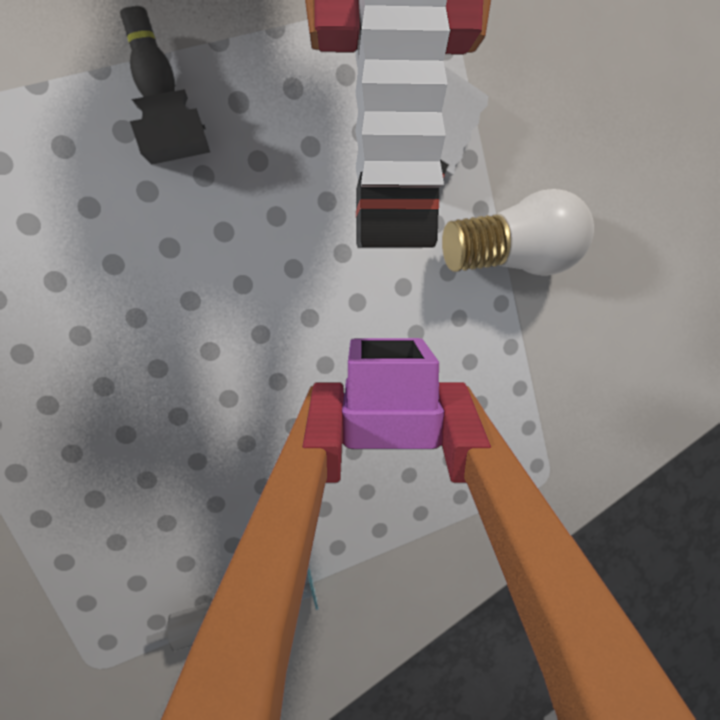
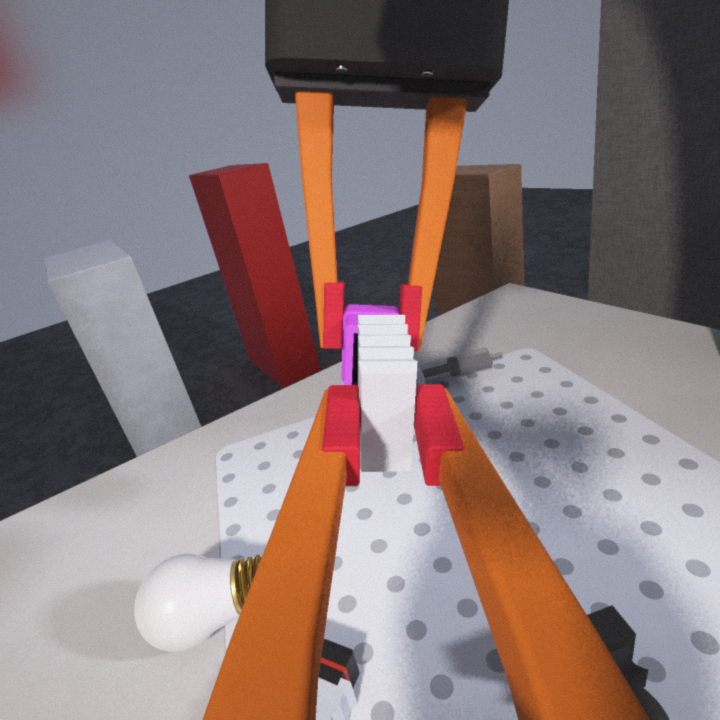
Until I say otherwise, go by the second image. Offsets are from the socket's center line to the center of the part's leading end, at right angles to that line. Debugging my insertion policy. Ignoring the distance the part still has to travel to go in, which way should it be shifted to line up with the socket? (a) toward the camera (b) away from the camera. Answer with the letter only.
b
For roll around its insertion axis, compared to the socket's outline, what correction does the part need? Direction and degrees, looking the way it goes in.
Clockwise 2°
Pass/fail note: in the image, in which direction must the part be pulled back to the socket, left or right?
Left
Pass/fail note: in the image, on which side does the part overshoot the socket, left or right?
Right
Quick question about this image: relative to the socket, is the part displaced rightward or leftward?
It's displaced rightward.
